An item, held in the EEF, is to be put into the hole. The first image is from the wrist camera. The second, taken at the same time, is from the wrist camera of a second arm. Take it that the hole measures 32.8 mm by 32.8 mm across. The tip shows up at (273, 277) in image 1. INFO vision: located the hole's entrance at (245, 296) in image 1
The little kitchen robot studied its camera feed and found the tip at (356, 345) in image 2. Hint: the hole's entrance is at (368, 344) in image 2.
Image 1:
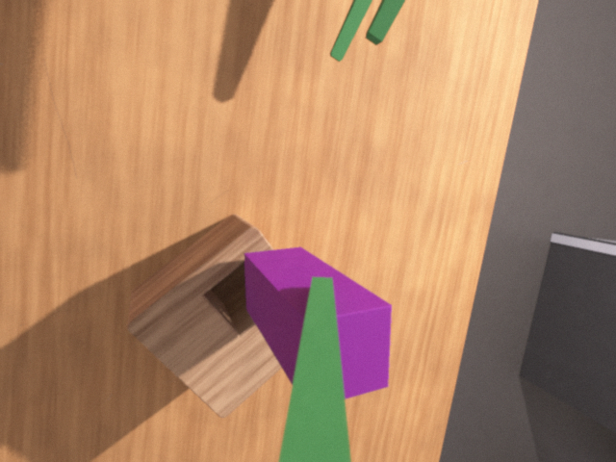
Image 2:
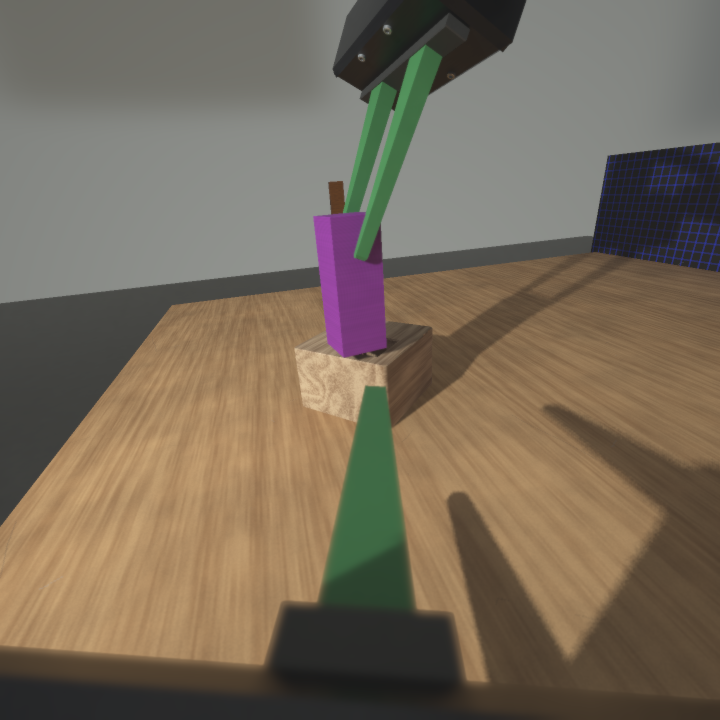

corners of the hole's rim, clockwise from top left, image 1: (203, 295), (252, 256), (284, 298), (239, 335)
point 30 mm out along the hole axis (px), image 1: (260, 317)
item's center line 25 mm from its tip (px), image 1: (289, 293)
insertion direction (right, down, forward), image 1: [-0.38, -0.18, 0.91]
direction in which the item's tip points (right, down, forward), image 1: [-0.38, -0.19, 0.90]
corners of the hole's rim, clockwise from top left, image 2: (338, 349), (361, 334), (398, 340), (376, 356)
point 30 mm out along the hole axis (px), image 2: (366, 306)
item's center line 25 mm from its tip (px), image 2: (353, 311)
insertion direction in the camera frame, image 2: [0.07, 0.91, 0.41]
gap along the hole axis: 6 mm
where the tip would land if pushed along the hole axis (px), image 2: (356, 353)
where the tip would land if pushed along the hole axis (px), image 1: (270, 274)

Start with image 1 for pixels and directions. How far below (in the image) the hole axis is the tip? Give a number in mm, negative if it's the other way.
-11

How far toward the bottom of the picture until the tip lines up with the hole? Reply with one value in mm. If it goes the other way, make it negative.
11

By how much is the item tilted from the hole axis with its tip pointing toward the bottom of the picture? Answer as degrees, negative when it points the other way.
-1

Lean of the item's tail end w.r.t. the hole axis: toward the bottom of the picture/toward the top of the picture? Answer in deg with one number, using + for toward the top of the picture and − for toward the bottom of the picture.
-1

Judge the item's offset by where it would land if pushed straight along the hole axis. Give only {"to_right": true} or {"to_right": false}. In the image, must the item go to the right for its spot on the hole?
{"to_right": false}

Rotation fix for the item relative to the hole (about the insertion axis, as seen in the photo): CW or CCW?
CCW
